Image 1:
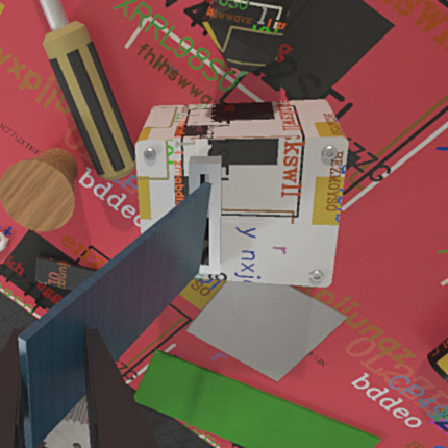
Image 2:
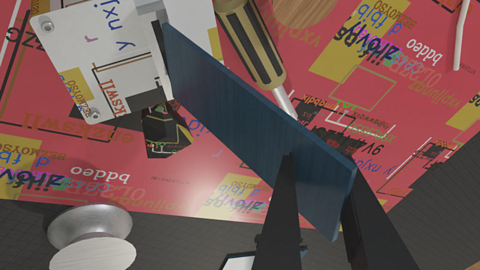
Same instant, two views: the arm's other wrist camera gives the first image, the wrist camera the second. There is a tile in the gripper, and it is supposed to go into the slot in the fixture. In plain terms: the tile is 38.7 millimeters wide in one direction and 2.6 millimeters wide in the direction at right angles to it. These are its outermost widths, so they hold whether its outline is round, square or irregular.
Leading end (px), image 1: (202, 228)
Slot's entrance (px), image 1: (204, 221)
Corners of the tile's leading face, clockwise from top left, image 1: (205, 181), (212, 183), (199, 272), (193, 269)
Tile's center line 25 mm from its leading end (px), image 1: (170, 259)
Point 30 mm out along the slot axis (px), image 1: (200, 266)
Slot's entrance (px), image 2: (166, 58)
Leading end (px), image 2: (169, 62)
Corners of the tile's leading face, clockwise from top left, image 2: (161, 23), (166, 21), (177, 94), (172, 97)
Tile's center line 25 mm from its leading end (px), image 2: (203, 90)
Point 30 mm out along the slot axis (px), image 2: (181, 102)
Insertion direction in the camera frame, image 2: [-0.30, -0.69, 0.65]
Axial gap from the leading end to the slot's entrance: 4.1 mm
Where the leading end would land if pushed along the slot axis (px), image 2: (167, 56)
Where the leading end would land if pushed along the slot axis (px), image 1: (202, 223)
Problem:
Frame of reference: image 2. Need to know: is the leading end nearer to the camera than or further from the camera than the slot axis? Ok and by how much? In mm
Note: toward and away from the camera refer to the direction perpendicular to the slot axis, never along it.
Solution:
0.9 mm nearer
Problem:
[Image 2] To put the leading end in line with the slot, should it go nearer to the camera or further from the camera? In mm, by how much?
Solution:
0.9 mm further
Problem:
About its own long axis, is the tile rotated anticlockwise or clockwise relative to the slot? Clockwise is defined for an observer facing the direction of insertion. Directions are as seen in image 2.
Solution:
Clockwise
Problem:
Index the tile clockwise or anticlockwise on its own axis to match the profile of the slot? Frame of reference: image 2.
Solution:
Anticlockwise
